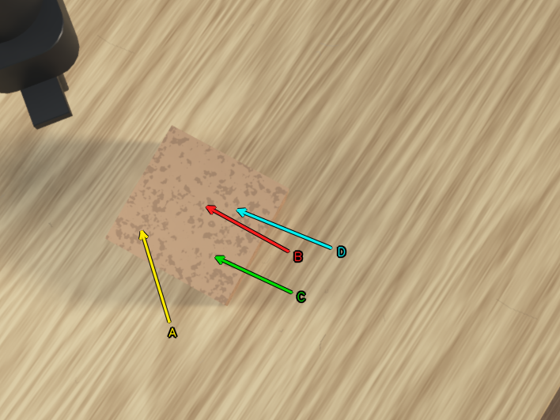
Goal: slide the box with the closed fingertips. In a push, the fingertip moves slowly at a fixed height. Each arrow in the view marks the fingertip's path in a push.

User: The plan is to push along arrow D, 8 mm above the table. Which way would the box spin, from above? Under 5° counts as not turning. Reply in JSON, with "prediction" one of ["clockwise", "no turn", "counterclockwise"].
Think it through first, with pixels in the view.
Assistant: The push goes from (330, 247) to (238, 210).
In the view, it goes mostly left.
The center of mass is at (200, 218).
The push's line passes above the center of mass.
Pushing left, above the center of mass, turns it counterclockwise.
Answer: {"prediction": "counterclockwise"}
